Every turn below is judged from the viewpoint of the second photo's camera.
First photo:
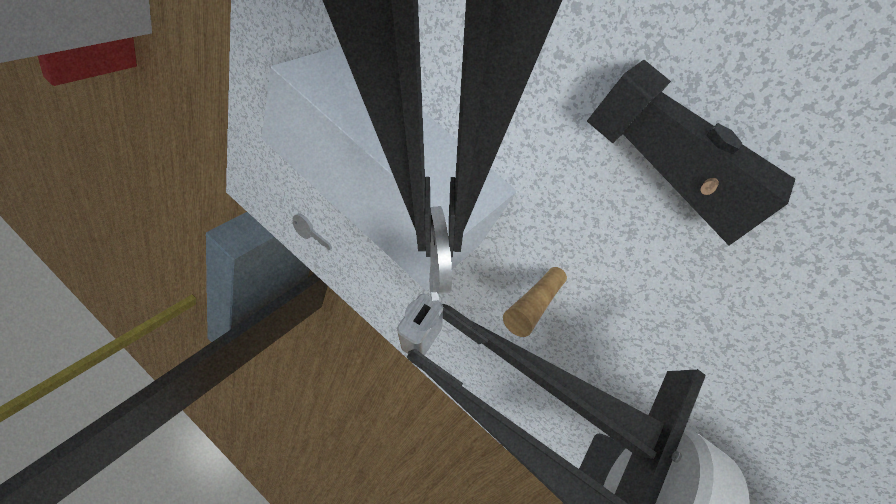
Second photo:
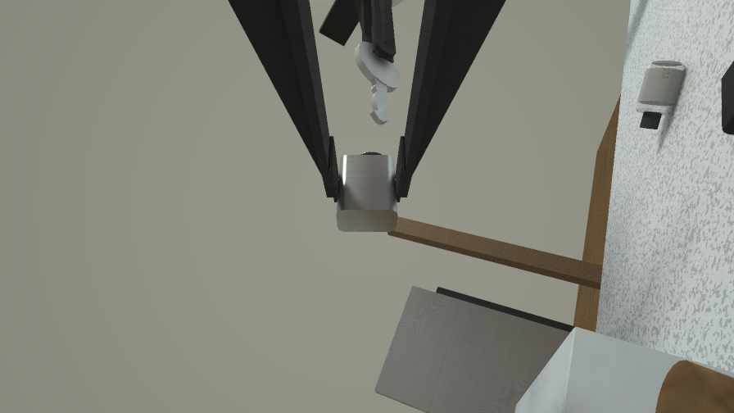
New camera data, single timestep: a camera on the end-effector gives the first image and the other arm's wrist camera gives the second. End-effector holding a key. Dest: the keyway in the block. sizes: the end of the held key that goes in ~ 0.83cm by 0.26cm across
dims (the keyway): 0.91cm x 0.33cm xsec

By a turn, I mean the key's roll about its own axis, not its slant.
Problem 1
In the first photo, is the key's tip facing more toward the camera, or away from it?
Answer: away
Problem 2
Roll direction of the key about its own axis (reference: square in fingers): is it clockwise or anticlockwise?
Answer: clockwise
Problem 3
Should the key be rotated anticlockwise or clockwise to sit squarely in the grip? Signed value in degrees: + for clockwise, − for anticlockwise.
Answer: -9
